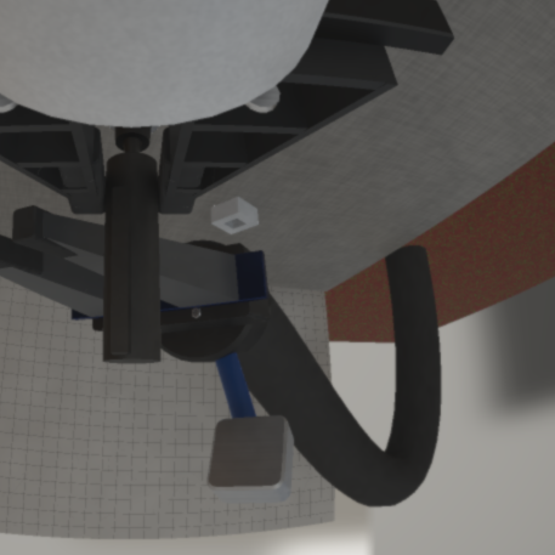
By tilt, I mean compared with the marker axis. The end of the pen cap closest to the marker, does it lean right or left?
It leans left.
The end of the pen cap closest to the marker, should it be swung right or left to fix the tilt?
It should be swung right.
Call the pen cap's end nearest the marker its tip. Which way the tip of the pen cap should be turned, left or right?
It should be turned to the right.
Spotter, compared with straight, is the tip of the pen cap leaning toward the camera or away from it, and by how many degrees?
Toward the camera, 5°
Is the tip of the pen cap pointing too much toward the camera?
Yes
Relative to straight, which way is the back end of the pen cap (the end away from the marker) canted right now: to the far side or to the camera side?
Far side
